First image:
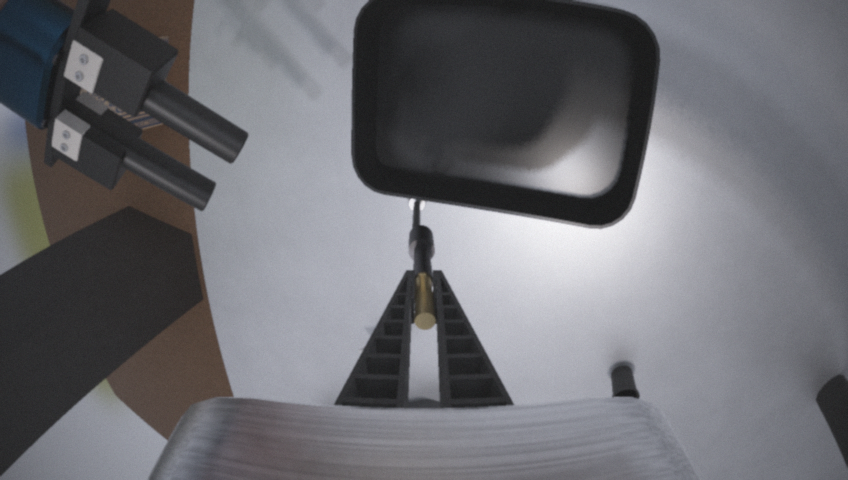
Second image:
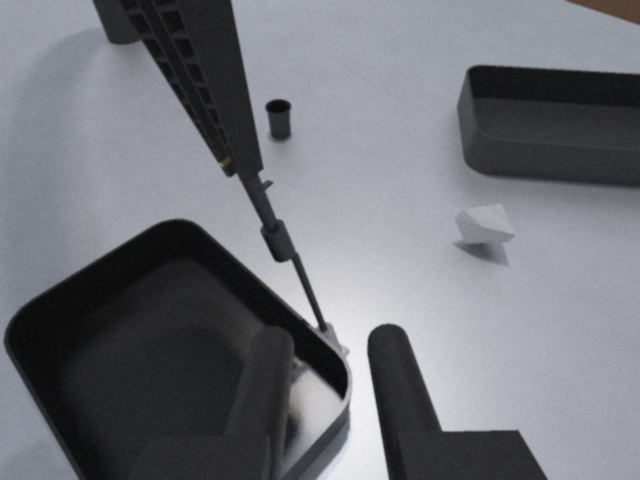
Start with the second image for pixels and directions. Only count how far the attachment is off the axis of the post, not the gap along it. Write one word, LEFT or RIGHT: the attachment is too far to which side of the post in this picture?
LEFT
